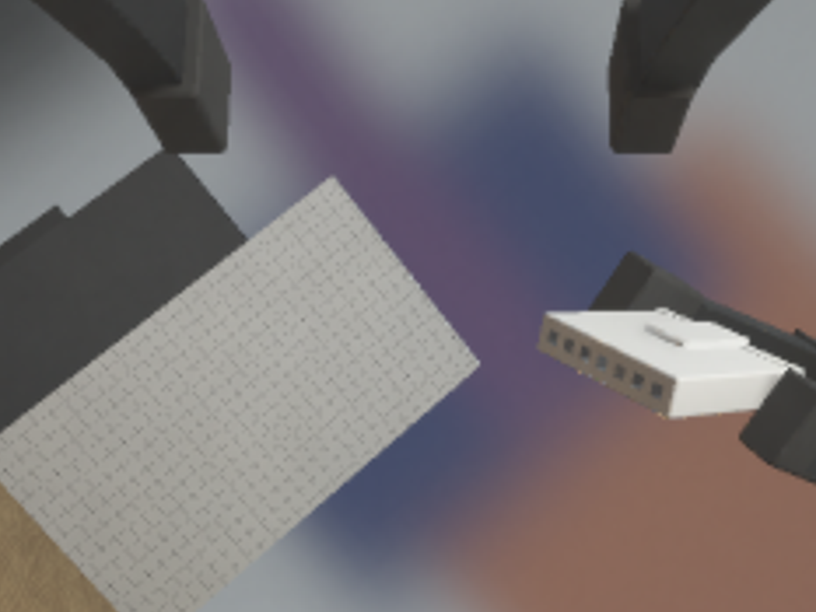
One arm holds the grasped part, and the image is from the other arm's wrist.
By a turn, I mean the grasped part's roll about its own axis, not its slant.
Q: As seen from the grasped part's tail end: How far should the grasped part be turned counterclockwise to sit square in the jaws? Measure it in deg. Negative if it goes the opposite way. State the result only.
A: 11
